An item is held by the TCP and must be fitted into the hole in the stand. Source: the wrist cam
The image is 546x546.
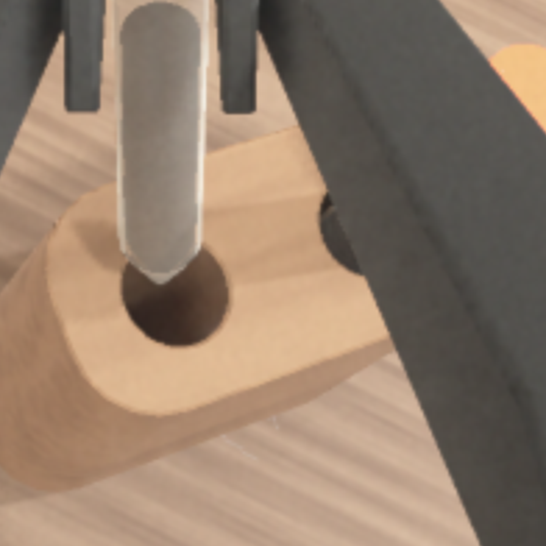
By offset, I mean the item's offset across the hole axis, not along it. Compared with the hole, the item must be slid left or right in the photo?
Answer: Right
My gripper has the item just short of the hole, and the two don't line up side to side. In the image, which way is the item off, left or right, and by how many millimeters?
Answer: Left, 3 mm
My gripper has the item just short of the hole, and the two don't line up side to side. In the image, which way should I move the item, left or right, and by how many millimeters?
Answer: Right, 3 mm
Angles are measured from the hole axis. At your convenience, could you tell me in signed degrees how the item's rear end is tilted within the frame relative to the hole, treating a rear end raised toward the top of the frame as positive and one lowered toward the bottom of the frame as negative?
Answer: +14.8°
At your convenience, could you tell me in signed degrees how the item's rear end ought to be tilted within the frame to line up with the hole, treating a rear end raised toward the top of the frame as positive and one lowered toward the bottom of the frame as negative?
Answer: -14.8°
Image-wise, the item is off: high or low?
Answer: High
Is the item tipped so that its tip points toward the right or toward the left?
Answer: Its tip points toward the right.
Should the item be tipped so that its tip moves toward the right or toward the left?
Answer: Its tip should move toward the left.
